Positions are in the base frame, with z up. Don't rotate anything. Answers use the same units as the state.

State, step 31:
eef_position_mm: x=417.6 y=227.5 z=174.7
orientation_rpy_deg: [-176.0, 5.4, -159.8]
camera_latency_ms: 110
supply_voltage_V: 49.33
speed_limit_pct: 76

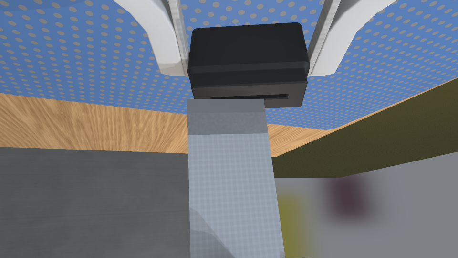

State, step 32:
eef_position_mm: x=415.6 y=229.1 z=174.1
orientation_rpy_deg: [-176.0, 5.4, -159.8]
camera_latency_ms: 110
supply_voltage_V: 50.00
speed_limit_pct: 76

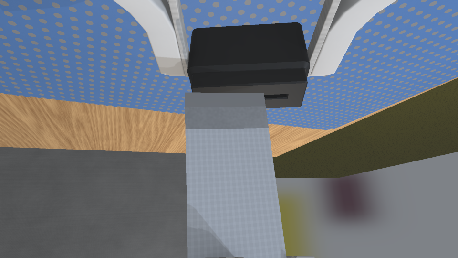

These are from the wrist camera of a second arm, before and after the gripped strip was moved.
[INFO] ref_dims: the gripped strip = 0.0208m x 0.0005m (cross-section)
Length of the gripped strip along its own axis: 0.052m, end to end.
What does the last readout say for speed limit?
76%
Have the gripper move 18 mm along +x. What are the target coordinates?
x=433.6 y=229.1 z=174.1
